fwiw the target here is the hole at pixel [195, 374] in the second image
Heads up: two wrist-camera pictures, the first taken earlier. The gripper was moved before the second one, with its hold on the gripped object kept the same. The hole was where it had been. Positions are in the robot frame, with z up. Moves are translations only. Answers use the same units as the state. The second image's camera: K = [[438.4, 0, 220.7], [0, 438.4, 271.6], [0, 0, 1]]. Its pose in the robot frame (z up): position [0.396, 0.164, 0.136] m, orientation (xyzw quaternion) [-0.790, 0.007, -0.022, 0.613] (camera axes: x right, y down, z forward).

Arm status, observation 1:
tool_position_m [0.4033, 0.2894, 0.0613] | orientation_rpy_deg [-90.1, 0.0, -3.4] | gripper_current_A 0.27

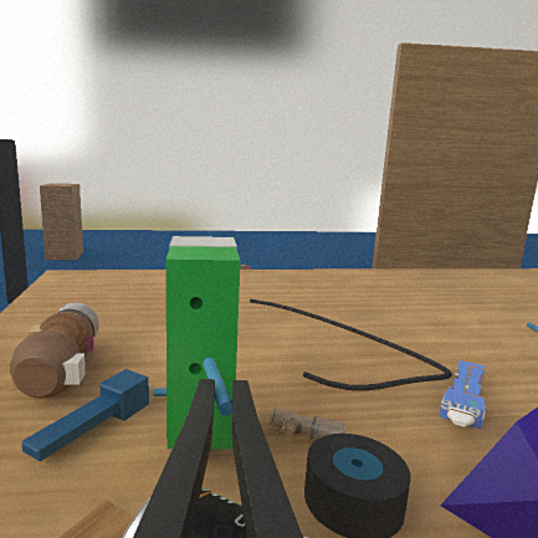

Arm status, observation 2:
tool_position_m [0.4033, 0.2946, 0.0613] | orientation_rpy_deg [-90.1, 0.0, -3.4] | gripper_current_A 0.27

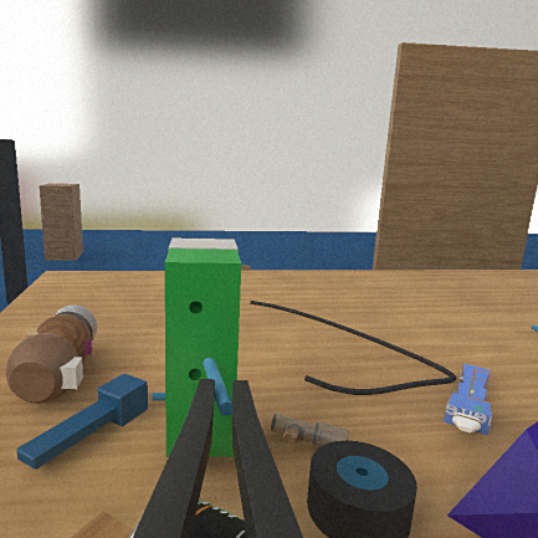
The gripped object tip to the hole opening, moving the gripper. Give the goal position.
[0.3979, 0.3016, 0.0528]

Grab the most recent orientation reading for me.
[-90.1, 0.0, -3.4]
